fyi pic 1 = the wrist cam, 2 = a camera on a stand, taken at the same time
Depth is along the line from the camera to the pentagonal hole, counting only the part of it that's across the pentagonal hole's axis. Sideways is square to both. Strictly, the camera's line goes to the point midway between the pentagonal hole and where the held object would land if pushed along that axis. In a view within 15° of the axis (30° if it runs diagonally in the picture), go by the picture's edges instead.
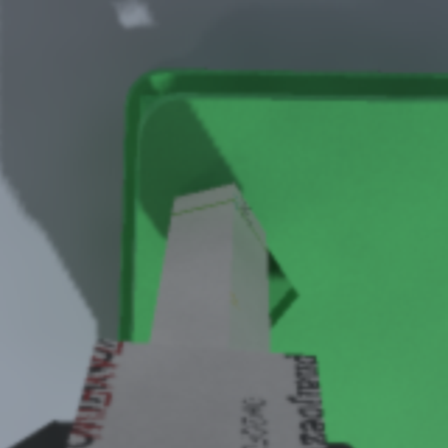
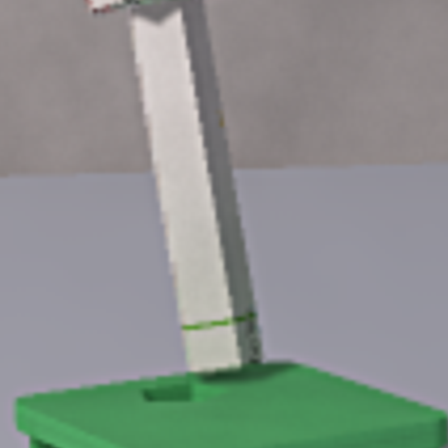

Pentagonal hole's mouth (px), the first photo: (241, 295)
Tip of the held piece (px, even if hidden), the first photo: (214, 228)
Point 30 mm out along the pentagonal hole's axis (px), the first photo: (278, 366)
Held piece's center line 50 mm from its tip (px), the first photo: (204, 366)
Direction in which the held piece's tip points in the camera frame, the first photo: [0.09, -0.43, 0.90]
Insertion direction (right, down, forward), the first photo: [-0.07, -0.38, 0.92]
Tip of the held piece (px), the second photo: (224, 369)
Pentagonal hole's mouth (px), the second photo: (182, 392)
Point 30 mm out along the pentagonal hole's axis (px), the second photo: (174, 229)
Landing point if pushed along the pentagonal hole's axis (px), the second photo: (224, 380)
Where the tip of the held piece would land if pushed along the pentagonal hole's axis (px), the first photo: (212, 224)
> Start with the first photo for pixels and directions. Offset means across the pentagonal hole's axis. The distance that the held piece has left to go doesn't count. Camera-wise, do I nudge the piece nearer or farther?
farther
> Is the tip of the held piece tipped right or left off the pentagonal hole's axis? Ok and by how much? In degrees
Right, 10°
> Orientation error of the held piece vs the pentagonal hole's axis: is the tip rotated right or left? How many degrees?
Right, 10°
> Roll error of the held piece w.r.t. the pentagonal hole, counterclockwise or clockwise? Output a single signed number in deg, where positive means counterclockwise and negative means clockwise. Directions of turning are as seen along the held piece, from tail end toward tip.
-1
